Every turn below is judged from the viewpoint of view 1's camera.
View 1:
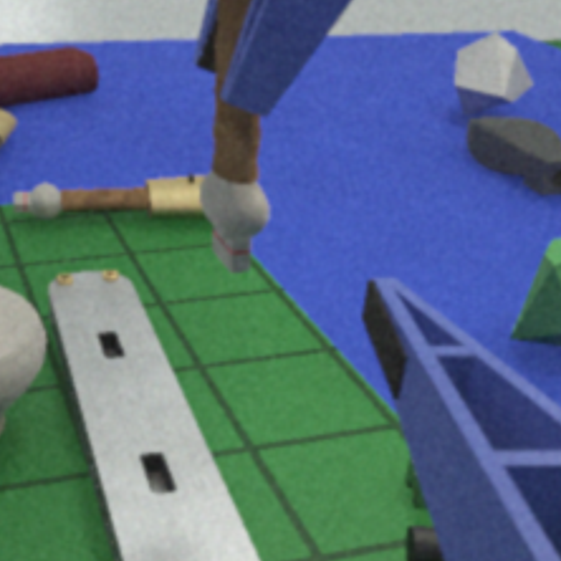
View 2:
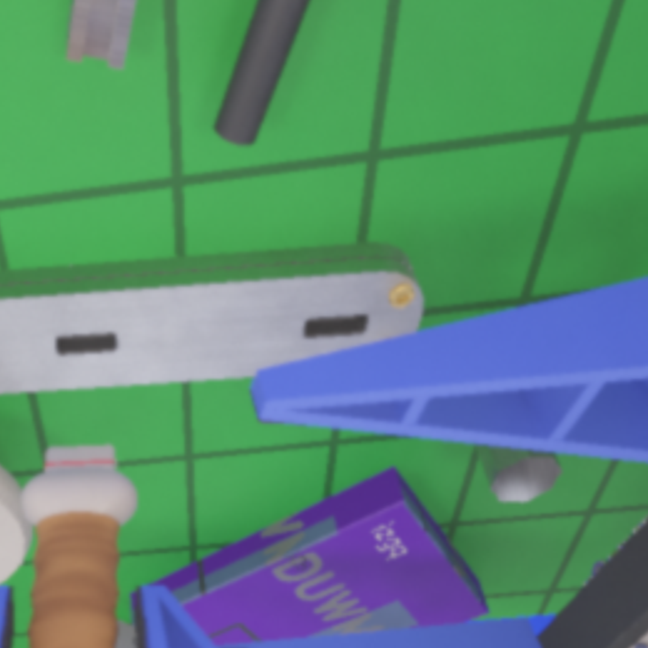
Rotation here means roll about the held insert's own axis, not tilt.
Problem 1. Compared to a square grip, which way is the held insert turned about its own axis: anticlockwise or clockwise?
Anticlockwise
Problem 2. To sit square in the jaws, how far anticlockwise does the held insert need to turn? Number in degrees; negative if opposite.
-5.4
